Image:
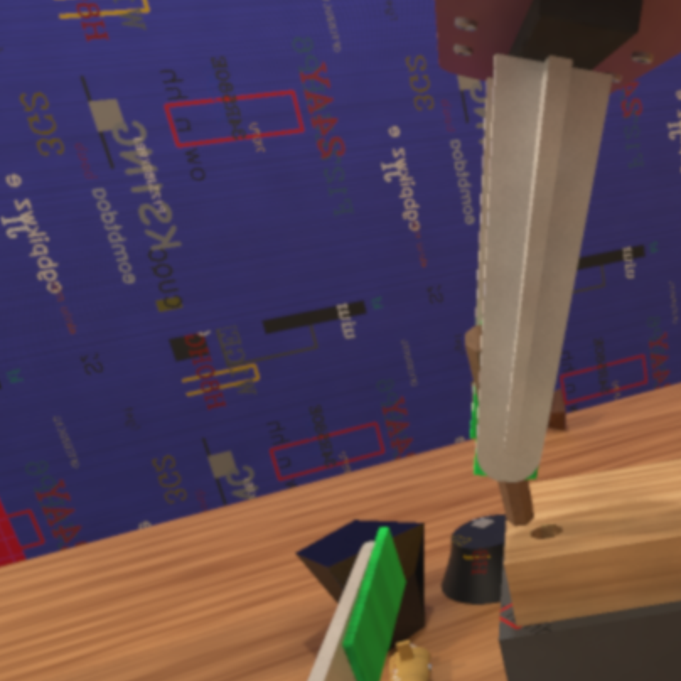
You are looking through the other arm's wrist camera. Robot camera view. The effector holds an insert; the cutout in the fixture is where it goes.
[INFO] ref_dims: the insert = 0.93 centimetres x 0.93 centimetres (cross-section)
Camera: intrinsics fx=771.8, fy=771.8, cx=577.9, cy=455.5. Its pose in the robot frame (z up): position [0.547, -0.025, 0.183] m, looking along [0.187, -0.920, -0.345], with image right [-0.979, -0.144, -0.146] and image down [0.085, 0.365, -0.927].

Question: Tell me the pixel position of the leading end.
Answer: [520, 514]
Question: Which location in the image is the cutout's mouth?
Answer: [546, 531]
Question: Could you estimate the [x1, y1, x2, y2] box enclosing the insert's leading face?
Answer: [506, 502, 534, 526]
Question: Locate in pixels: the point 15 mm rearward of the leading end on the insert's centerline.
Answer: [515, 489]
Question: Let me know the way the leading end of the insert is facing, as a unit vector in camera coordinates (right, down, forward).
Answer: [0.05, 0.59, 0.80]
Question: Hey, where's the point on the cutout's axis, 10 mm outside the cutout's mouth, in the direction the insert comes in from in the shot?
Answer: [541, 505]
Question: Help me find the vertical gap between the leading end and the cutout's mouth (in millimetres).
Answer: 8 mm
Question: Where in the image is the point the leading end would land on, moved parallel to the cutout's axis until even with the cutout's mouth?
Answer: [524, 536]
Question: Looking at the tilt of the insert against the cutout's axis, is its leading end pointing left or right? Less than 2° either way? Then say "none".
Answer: none
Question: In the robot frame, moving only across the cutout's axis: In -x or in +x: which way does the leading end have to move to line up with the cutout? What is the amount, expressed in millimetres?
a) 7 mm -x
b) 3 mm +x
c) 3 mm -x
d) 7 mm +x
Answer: a
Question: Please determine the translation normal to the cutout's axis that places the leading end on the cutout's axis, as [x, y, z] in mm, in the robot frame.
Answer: [-7.3, -2.6, 0.0]
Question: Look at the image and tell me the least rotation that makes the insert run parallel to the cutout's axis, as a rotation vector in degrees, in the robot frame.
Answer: [32, 9, 0]
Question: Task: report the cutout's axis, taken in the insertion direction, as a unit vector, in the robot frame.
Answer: [0.00, 0.00, -1.00]
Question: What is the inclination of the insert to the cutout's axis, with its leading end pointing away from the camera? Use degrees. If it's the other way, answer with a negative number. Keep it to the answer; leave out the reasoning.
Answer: 33.5
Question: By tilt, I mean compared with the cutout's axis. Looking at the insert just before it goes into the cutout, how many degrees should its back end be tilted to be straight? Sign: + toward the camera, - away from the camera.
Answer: -33.5°
